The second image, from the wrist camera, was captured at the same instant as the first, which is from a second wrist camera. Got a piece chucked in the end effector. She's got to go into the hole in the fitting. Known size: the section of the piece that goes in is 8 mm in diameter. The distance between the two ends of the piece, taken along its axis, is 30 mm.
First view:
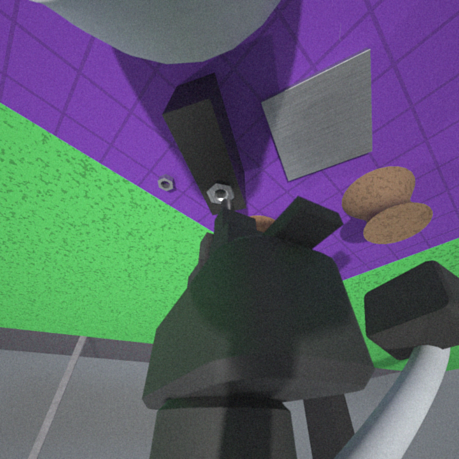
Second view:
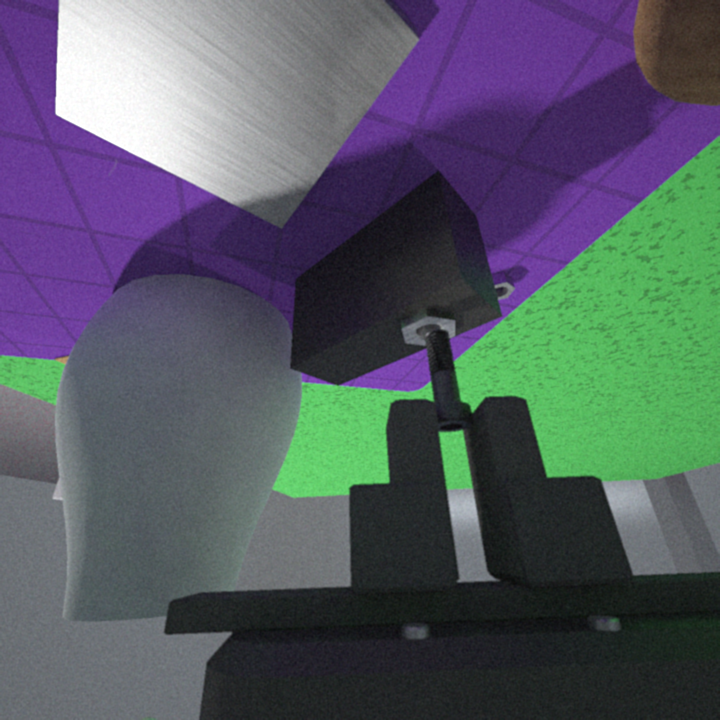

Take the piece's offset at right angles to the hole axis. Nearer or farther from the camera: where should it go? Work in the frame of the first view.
nearer
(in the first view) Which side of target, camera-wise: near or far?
Far.
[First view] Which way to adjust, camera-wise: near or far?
Near.
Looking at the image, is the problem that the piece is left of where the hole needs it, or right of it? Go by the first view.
It's right of it.
